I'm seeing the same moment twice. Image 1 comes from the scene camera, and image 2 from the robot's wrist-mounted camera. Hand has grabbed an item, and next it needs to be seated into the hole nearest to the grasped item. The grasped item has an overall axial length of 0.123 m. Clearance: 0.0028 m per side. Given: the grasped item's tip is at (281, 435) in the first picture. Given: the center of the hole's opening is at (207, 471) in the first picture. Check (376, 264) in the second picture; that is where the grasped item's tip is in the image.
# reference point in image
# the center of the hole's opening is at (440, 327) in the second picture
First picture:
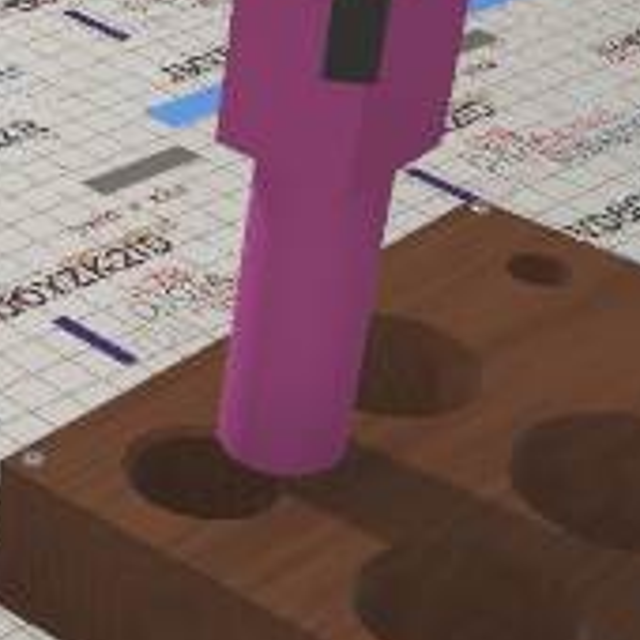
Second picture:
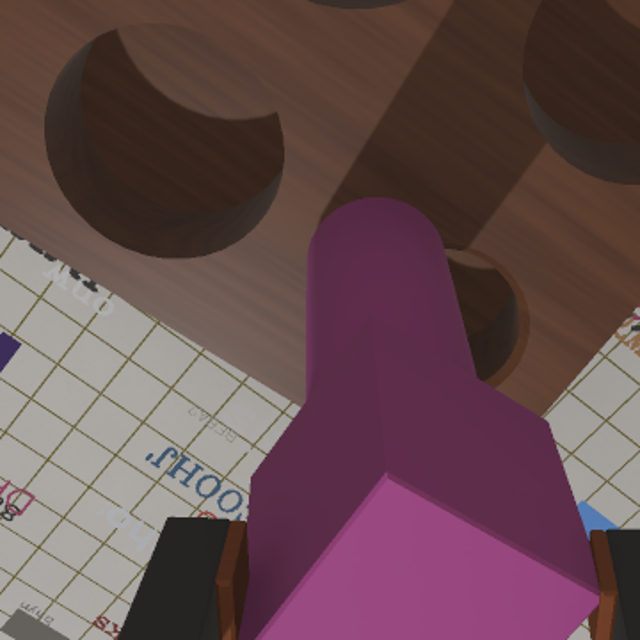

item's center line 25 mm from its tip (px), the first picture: (295, 346)
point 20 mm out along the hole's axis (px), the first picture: (217, 395)
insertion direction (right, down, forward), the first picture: [-0.03, 0.83, 0.56]
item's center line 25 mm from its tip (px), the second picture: (382, 312)
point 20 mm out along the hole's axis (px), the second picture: (441, 368)
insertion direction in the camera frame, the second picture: [0.02, -0.50, 0.87]
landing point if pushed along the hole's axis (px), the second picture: (376, 258)
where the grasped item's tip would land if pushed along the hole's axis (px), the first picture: (279, 446)
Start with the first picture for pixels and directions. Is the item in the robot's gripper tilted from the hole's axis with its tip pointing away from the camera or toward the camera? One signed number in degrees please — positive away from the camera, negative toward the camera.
5
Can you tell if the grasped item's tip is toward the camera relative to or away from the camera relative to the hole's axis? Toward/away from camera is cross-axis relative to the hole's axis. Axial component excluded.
away
